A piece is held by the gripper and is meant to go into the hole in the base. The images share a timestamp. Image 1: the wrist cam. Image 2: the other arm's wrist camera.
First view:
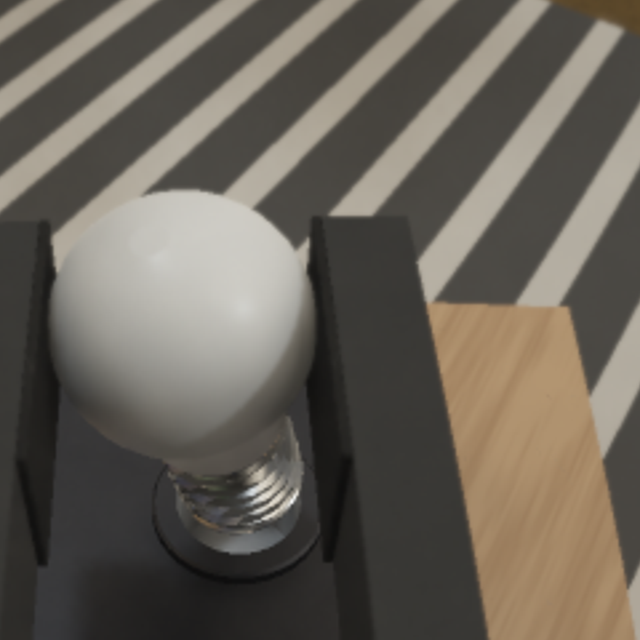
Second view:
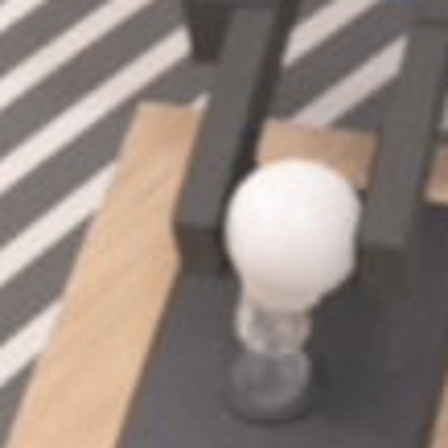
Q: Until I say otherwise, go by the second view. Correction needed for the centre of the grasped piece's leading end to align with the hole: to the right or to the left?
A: left
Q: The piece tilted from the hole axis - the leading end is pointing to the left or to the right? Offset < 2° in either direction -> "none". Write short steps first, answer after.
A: Leading end at (271, 328)
30 mm back along its center line: (296, 226)
If it were straight, that would be at (255, 233)
The difference has a component of 41.2 px to the right
At about 5.79 px/mm, that's 41.2 / 5.79 = 7.1 mm
Its upper end leans asin(7.1 / 30) = 14° that way, so its leading end points to the left
Answer: left
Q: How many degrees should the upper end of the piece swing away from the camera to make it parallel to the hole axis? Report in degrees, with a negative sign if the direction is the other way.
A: -1
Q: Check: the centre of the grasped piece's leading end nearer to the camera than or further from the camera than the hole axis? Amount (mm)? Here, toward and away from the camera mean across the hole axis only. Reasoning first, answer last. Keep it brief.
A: The second view: leading end at (271, 328), hole at (271, 373)
The first view: leading end at (242, 480), hole at (238, 500)
Let g be the gap along the axis, d the offset away from the second view's camera, and s the offset to the right in the second view
s ≈ 1.4 mm
In the second view it looks 8.4 mm out along the axis: 0.54 g + 0.84 d = 8.4
In the first view it looks 2.2 mm out along the axis: 0.56 g - 0.75 d - 0.34 s = 2.2
Solving: g = 9.8 mm, d = 3.7 mm
Answer: further, 3.7 mm
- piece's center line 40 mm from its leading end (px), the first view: (152, 249)
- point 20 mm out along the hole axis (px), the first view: (244, 394)
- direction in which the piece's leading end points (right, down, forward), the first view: [0.24, 0.58, 0.78]
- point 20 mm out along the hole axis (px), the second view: (261, 315)
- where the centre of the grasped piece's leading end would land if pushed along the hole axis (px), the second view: (275, 356)
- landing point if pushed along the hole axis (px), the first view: (239, 528)
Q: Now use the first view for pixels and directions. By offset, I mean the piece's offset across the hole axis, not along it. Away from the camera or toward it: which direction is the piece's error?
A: Toward the camera.
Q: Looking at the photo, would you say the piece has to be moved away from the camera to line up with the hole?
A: Yes
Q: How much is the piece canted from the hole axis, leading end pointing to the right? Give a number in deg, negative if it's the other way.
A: 12
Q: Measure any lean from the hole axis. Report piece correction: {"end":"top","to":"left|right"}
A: {"end":"top","to":"right"}
